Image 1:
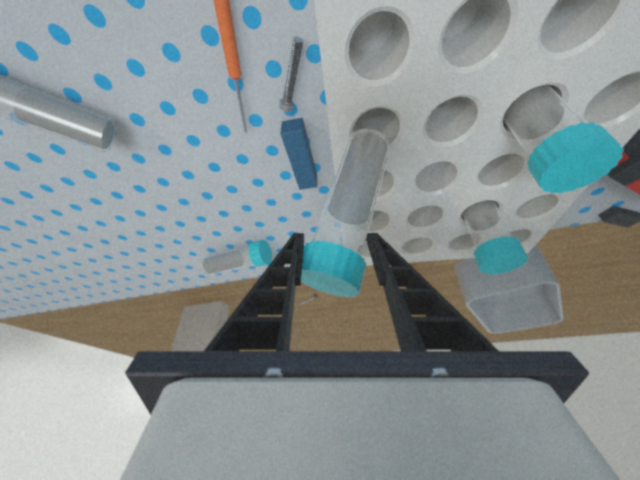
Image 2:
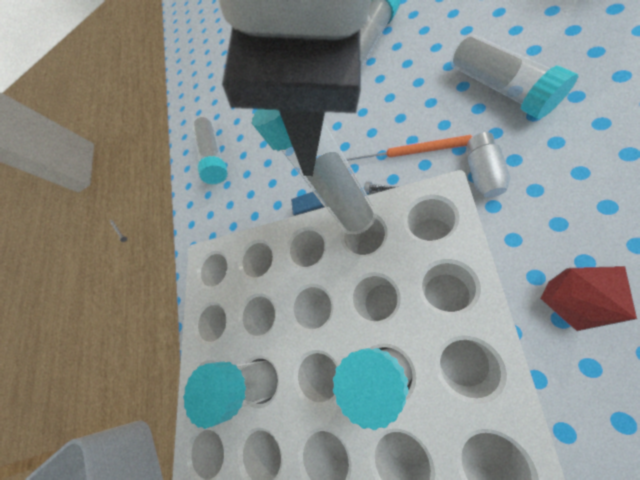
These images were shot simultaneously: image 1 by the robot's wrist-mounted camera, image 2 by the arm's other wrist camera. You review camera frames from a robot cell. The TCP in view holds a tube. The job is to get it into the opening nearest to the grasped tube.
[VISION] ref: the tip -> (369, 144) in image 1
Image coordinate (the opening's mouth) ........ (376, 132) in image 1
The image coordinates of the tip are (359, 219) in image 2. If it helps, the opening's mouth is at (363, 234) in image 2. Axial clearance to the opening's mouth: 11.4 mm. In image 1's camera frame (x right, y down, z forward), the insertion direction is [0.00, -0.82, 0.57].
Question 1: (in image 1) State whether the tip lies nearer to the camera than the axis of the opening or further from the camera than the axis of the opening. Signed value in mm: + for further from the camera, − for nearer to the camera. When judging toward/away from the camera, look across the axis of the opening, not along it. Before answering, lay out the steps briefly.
Image 1: tip at (369, 144), opening at (376, 132)
Image 2: tip at (359, 219), opening at (363, 234)
Let g be the gap along the axis, d the offset away from image 1's camera, and s the offset to the right in image 1
s ≈ -4.9 mm
In image 1 it looks 4.8 mm out along the axis: 0.57 g + 0.82 d + 0.02 s = 4.8
In image 2 it looks 3.1 mm across the axis (right is positive): -0.97 d - 0.26 s = 3.1
Solving: g = 11.3 mm, d = -1.9 mm
=> -1.9

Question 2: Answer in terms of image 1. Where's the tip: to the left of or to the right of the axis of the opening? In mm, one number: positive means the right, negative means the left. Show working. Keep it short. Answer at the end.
Tip at (369, 144), opening at (376, 132)
Gap along the axis ≈ 11.4 mm
Pushed straight in, it lands at (367, 132)
Its miss has a component of 9.0 px to the left
Scale that way ≈ 1.84 px/mm
Offset = 9.0 / 1.84 = 4.9 mm
=> -4.9

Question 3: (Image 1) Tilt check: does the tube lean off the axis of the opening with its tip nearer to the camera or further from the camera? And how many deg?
Nearer, 4°

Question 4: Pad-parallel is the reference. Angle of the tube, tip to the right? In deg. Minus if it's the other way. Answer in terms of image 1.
17

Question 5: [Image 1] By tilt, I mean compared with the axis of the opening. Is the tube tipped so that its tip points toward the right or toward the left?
Its tip points toward the right.

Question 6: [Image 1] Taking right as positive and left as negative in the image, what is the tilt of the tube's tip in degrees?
20°
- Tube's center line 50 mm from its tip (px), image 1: (345, 222)
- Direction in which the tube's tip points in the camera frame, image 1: [0.30, -0.87, 0.39]
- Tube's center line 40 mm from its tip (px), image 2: (327, 173)
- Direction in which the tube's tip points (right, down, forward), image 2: [0.51, 0.54, 0.67]
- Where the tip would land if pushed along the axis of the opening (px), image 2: (363, 226)

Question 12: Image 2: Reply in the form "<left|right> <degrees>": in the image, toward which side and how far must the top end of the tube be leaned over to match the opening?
right 9

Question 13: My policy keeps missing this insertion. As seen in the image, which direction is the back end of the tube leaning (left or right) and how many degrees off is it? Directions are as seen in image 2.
Left, 9 degrees
